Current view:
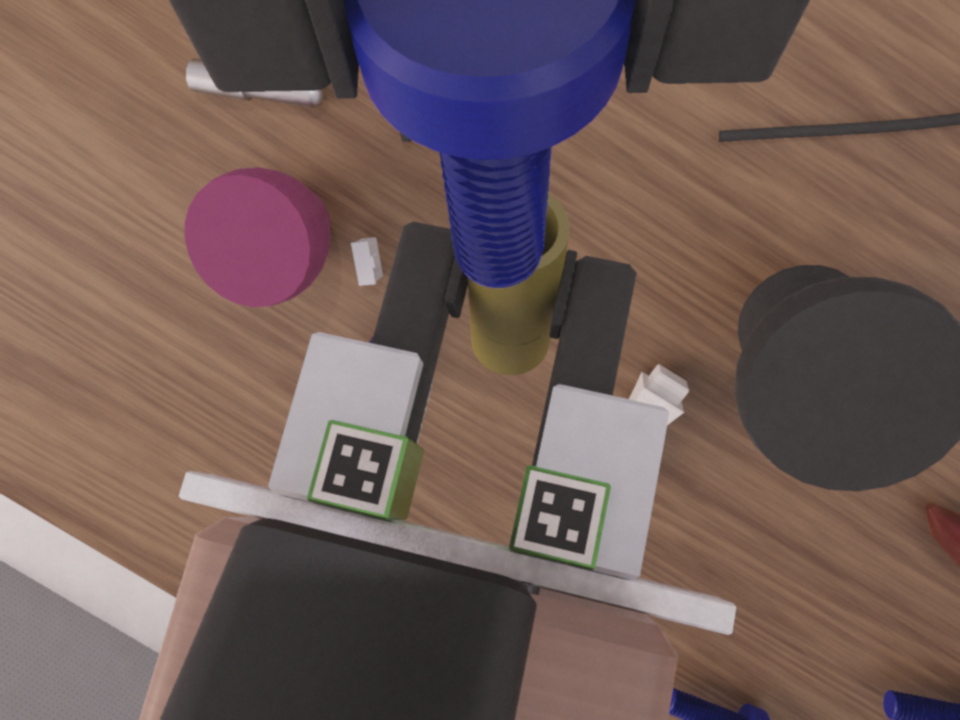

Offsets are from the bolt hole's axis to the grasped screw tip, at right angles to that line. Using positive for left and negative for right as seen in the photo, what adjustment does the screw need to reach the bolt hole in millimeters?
-3.3 mm

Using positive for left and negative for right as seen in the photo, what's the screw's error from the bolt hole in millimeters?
+3.3 mm

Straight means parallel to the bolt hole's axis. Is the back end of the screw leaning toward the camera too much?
Yes

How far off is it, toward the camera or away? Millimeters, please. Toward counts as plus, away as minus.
+15.1 mm

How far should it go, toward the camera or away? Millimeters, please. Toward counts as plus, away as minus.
-15.1 mm

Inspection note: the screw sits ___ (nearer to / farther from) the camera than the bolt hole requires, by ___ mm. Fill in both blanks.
Nearer to, 15.1 mm
